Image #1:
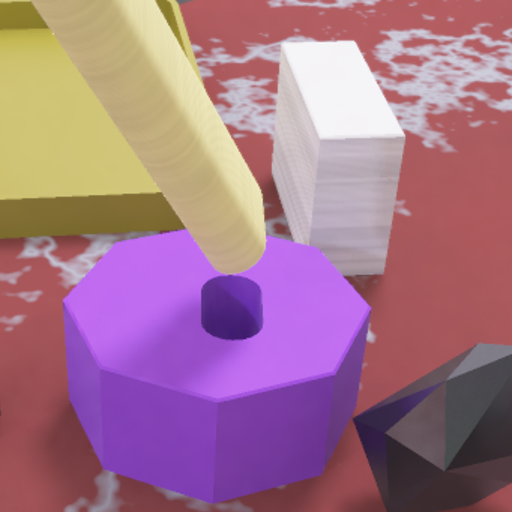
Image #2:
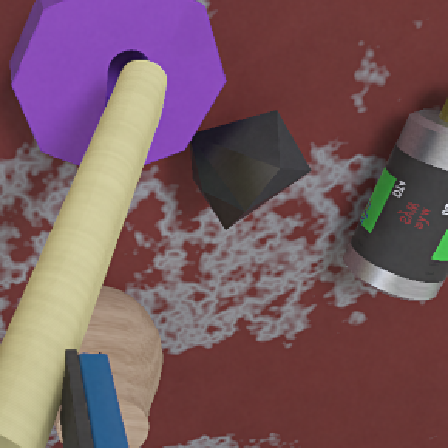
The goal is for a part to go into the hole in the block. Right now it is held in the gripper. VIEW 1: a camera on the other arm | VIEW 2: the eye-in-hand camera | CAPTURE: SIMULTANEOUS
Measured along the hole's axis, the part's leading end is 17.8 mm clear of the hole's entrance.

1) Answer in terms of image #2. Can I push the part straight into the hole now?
No. Tilt the part's tail end 22° right and 22° up in the image, pivoting on its tip. Shift the part 4.0 mm down in the image. Then slide it straight in.
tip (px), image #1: (235, 226)
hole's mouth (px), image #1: (231, 306)
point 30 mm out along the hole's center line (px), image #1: (238, 183)
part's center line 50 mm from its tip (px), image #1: (135, 64)
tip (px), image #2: (141, 94)
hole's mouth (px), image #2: (127, 87)
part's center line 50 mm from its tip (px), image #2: (90, 224)
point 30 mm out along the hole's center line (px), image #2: (150, 122)
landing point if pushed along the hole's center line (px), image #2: (128, 75)
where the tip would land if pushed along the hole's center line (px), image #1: (231, 296)
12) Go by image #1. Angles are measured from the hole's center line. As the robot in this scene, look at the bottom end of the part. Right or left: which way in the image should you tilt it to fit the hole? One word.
left
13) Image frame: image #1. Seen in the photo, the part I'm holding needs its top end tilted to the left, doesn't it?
No
